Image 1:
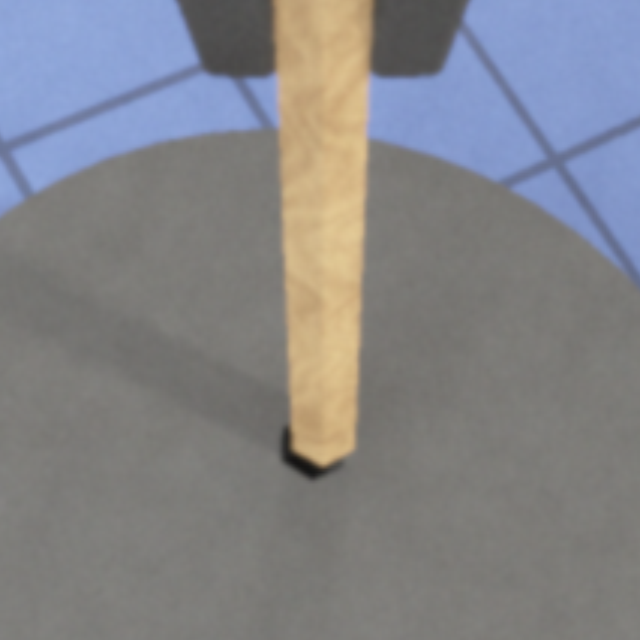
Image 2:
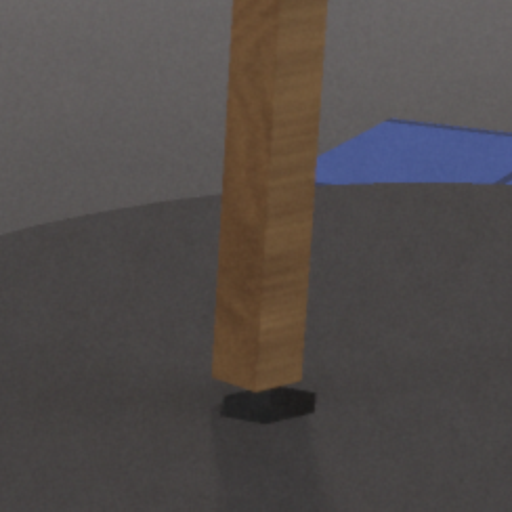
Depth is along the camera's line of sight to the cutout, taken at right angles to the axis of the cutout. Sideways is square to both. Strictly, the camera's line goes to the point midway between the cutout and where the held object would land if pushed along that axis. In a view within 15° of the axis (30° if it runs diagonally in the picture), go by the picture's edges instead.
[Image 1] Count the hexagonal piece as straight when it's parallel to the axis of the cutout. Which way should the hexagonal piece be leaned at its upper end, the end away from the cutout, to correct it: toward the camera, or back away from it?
Back away from it

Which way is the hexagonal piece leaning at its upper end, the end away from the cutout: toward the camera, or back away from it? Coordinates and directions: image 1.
Toward the camera

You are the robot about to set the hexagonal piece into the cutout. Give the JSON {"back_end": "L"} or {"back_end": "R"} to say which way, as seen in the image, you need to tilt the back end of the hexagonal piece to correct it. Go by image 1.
{"back_end": "R"}

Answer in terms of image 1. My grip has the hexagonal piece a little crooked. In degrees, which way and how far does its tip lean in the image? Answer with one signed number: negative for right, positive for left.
-9.0°

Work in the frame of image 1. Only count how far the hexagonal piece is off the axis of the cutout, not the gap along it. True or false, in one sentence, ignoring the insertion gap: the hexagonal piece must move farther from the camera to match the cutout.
False, it must not move farther from the camera.

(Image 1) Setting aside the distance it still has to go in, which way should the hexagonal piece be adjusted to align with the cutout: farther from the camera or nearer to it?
Nearer

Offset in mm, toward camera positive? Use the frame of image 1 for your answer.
-0.7 mm
